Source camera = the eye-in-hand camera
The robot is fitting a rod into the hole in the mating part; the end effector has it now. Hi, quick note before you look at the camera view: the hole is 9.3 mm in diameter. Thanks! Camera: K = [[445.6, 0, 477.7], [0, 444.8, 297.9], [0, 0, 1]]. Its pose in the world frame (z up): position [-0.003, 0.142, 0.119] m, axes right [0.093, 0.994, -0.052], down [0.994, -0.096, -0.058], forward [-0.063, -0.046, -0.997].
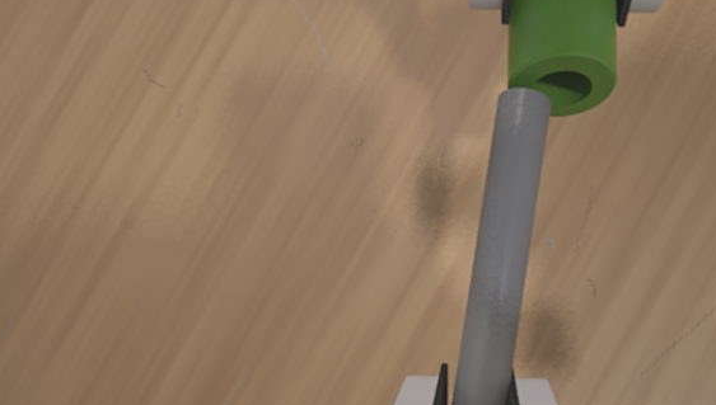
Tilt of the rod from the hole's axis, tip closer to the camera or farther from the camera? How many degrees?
4 degrees closer
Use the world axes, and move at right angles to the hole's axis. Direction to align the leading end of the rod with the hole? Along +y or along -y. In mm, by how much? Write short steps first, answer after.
Move right ≈ 5.6 mm, along [0.10, 0.99, 0.09]
Move farther from the camera ≈ -1.3 mm, along [0.08, 0.08, -0.99]
y: 5.6 × 0.99 + -1.3 × 0.08 = 5.4 mm
Answer: 5.4 mm +y
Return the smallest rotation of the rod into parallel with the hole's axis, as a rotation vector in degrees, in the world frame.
[-1, -5, 8]
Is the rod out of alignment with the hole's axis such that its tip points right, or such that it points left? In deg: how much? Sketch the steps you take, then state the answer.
Tip at (524, 102)
30 mm back along its center line: (496, 290)
If it were straight, that would be at (522, 291)
The difference has a component of 27.8 px left
At about 6.6 px/mm, that's 27.8 / 6.6 = 4.2 mm
Its rear end leans asin(4.2 / 30) = 8° that way, so its tip points right
Answer: 8 degrees right
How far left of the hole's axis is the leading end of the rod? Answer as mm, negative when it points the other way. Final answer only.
+5.6
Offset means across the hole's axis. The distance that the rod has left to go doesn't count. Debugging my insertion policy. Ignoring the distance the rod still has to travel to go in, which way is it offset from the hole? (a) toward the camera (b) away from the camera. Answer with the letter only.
b
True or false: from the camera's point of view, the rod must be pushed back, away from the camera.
False
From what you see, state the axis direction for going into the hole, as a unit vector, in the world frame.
[-0.99, 0.11, -0.07]
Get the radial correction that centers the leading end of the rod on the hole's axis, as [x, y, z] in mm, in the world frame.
[0.5, 5.4, 1.8]
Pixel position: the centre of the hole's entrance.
(561, 89)
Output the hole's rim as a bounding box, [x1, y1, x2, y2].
[530, 70, 592, 106]
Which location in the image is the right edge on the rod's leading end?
(551, 104)
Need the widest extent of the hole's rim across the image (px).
62
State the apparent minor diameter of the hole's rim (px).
35
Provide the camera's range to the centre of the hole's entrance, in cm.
7.6 cm
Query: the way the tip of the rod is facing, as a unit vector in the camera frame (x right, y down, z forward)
[0.15, -0.99, 0.03]
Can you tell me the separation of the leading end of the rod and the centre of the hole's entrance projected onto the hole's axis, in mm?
0.8
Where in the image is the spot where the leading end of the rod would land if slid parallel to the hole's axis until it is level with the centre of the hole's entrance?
(524, 97)
